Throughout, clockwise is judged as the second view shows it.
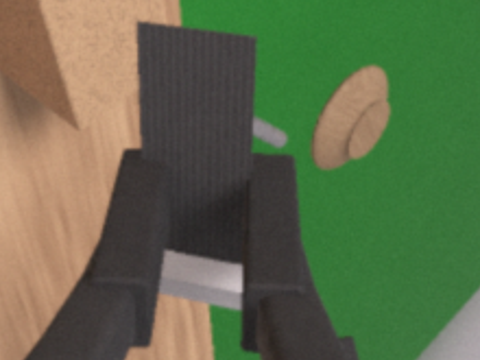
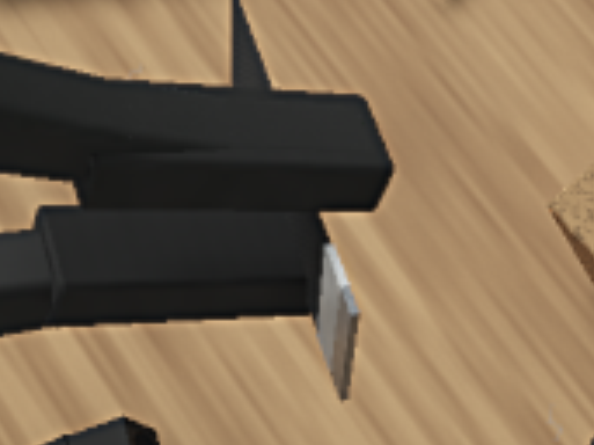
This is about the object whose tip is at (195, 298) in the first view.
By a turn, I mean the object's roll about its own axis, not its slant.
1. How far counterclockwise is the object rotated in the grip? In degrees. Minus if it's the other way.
14

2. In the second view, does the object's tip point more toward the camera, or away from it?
Toward

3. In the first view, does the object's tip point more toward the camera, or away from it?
Away
